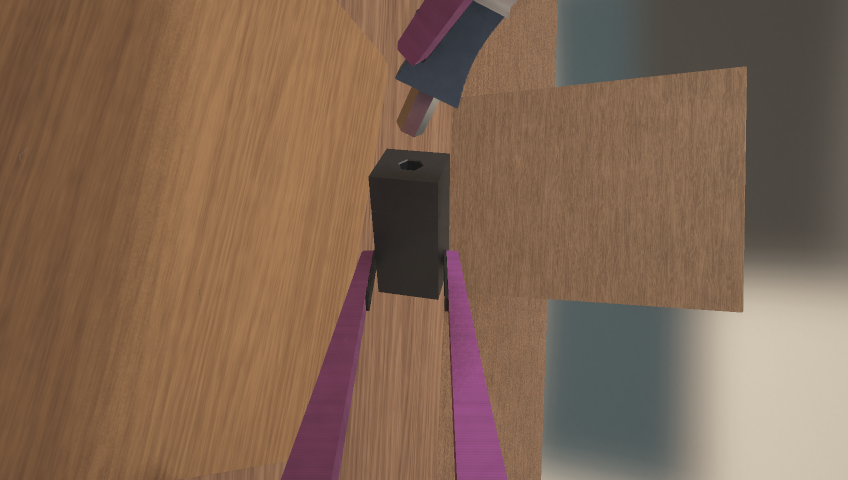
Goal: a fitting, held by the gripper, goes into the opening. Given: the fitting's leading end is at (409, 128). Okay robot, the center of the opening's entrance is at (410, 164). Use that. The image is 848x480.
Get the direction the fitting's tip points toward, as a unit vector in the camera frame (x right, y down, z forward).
[-0.39, 0.66, 0.64]
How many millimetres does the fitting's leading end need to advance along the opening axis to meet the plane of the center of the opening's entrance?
23.2 mm
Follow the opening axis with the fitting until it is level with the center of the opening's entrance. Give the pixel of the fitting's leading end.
(413, 232)
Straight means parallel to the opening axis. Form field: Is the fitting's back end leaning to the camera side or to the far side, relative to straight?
The back end leans 10° to the camera side.
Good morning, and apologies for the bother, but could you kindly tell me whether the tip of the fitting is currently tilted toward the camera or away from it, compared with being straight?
Away
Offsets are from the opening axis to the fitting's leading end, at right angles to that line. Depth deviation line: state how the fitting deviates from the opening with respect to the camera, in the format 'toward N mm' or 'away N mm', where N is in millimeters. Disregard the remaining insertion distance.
toward 31.9 mm
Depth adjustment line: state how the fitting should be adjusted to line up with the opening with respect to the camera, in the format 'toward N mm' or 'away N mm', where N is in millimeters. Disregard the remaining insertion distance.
away 31.9 mm
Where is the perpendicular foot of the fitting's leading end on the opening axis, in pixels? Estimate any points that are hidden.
(407, 75)
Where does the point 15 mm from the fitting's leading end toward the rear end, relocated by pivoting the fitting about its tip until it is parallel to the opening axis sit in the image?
(406, 43)
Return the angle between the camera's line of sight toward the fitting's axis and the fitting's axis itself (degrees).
60
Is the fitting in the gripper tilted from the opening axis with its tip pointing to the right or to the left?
left
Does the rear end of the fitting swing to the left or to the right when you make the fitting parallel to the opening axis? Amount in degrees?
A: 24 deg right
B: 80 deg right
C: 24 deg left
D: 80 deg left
C
